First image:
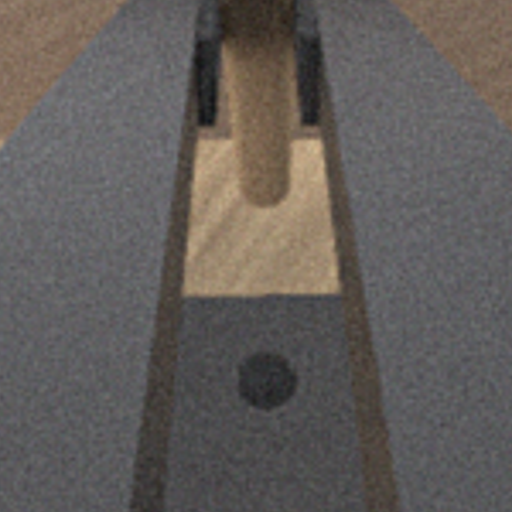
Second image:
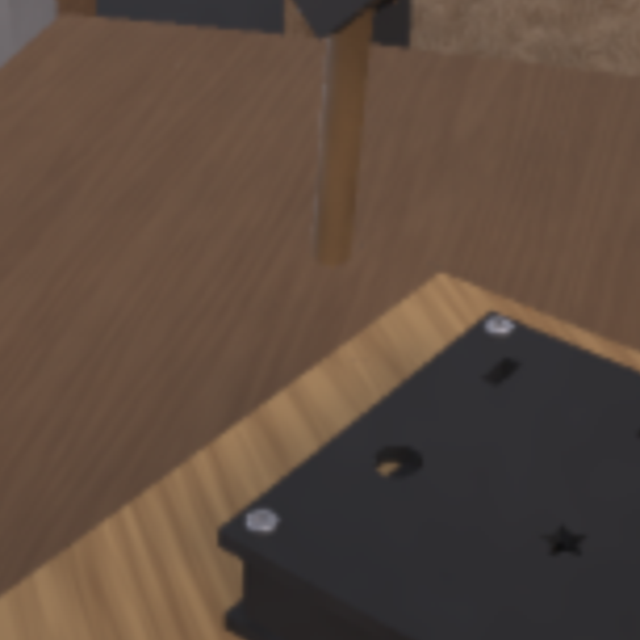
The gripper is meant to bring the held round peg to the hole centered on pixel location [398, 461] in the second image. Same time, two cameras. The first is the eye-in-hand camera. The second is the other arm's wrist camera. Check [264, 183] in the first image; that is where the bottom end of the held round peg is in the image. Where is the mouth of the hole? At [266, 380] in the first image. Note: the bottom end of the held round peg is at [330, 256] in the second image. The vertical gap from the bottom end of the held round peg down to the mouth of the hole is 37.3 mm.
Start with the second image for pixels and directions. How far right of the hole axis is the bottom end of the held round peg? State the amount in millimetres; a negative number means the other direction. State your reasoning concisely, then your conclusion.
Leading end at [330, 256], hole at [398, 461]
Gap along the axis ≈ 37.3 mm
Pushed straight in, it lands at [331, 429]
Its miss has a component of 66.6 px left
Scale that way ≈ 5.48 px/mm
Offset = 66.6 / 5.48 = 12.2 mm
Final answer: -12.2
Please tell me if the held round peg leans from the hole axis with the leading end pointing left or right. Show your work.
Leading end at [330, 256]
30 mm back along its center line: [343, 103]
If it were straight, that would be at [328, 96]
The difference has a component of 14.7 px right
At about 6.27 px/mm, that's 14.7 / 6.27 = 2.3 mm
Its back end leans asin(2.3 / 30) = 4° that way, so its leading end points left
Final answer: left
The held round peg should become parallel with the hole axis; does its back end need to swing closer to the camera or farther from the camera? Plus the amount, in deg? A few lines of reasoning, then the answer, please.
Leading end at [330, 256]
30 mm back along its center line: [343, 103]
If it were straight, that would be at [328, 96]
The difference has a component of 5.9 px closer to the camera
At about 2.72 px/mm, that's 5.9 / 2.72 = 2.2 mm
Its back end leans asin(2.2 / 30) = 4° that way, so its leading end points farther from the camera
Final answer: 4° farther
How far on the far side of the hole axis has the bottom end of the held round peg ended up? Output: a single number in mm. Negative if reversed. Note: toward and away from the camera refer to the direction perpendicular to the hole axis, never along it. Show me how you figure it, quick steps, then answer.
The second image: leading end at [330, 256], hole at [398, 461]
The first image: leading end at [264, 183], hole at [266, 380]
Let g be the gap along the axis, d the offset away from the second image's camera, and s the offset to the right in the second image
s ≈ -12.1 mm
In the second image it looks 34.2 mm out along the axis: 0.77 g + 0.64 d + 0.02 s = 34.2
In the first image it looks -0.1 mm across the axis (right is positive): 0.8 d + 0.6 s = -0.1
Solving: g = 37.3 mm, d = 9.0 mm
Final answer: +9.0
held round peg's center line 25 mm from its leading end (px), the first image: [261, 113]
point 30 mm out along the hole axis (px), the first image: [266, 315]
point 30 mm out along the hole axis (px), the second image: [401, 322]
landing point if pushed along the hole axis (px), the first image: [265, 284]
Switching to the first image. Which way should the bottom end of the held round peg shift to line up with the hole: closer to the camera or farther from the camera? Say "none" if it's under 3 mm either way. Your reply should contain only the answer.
closer
